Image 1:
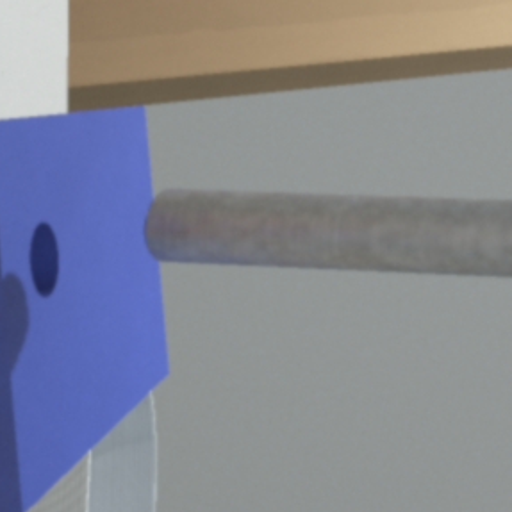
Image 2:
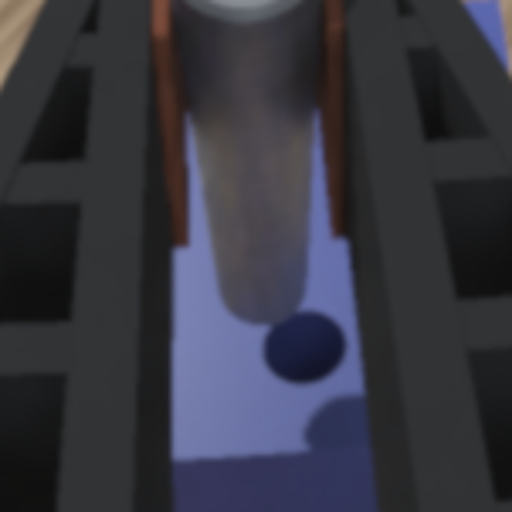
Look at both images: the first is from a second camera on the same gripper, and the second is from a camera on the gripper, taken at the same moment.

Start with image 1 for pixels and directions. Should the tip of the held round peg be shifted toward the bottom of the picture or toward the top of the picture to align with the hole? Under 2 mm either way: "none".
down
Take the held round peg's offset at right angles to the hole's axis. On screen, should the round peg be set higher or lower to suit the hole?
lower
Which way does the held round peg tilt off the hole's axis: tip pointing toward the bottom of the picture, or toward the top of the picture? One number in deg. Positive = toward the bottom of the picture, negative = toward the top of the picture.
-8.1
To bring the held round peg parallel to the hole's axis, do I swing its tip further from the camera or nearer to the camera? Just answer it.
nearer
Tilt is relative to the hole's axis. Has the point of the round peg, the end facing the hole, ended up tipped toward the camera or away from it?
Away from it
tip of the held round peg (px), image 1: (161, 224)
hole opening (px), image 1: (44, 259)
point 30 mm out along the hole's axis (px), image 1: (283, 232)
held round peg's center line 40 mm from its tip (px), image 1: (458, 236)
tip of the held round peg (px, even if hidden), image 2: (262, 284)
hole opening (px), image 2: (304, 347)
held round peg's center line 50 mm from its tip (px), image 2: (252, 107)
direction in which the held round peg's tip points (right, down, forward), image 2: [0.02, 0.47, 0.88]
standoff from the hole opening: 14.8 mm
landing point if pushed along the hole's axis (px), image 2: (280, 349)
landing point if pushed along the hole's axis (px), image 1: (42, 238)
